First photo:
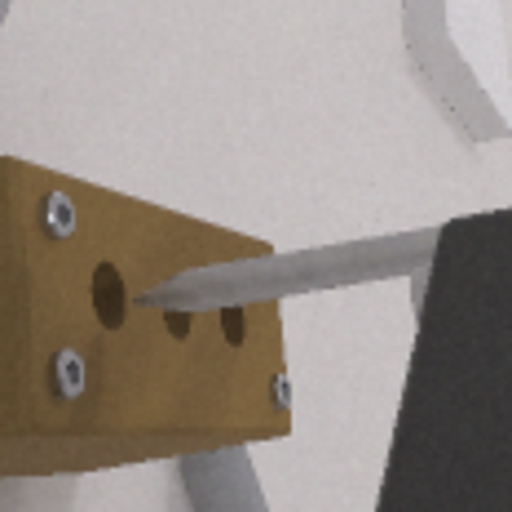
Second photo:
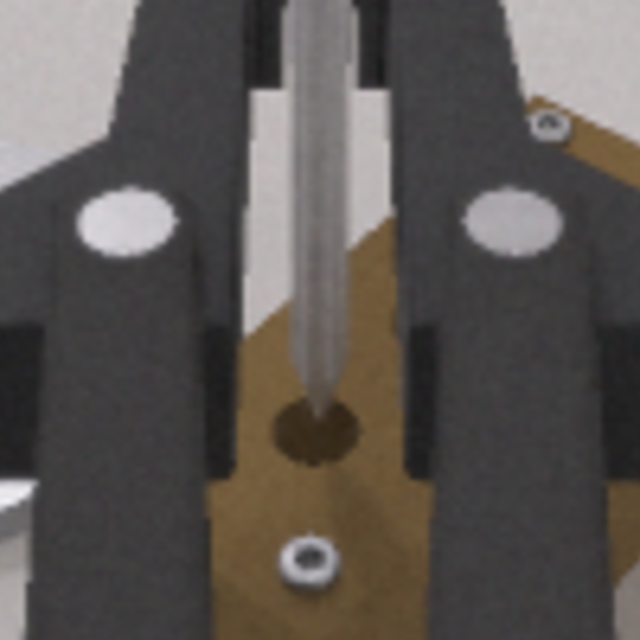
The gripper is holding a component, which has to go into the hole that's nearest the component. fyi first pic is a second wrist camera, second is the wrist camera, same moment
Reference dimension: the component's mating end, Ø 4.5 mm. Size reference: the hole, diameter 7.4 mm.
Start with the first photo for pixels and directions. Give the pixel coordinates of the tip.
(132, 301)
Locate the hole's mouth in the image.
(109, 295)
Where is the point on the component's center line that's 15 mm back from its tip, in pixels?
(270, 277)
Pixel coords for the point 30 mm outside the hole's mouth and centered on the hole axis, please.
(382, 243)
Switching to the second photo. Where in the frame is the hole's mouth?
(315, 430)
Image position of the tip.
(319, 417)
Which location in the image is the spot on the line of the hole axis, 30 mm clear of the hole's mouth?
(306, 141)
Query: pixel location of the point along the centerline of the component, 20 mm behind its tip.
(319, 224)
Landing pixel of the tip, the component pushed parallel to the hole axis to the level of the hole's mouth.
(320, 443)
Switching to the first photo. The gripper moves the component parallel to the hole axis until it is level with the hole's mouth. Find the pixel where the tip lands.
(106, 306)
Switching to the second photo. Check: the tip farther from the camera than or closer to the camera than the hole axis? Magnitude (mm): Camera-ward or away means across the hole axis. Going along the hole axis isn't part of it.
1.4 mm closer
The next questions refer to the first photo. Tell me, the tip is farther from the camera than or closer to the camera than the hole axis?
closer
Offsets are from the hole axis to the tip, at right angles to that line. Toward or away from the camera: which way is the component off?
Toward the camera
